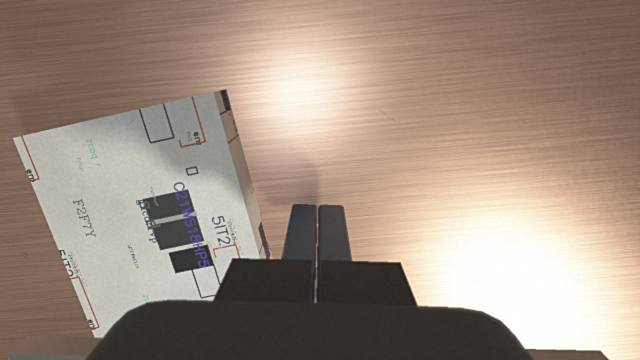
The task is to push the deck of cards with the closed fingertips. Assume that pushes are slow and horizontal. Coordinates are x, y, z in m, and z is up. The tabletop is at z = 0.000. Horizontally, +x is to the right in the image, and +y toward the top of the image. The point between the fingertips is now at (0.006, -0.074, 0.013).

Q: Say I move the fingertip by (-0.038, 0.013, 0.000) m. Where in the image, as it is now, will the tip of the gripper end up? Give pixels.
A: (208, 187)

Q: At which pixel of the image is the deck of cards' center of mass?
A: (167, 238)

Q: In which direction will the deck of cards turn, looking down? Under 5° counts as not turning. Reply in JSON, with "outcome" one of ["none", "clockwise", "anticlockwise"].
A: {"outcome": "anticlockwise"}
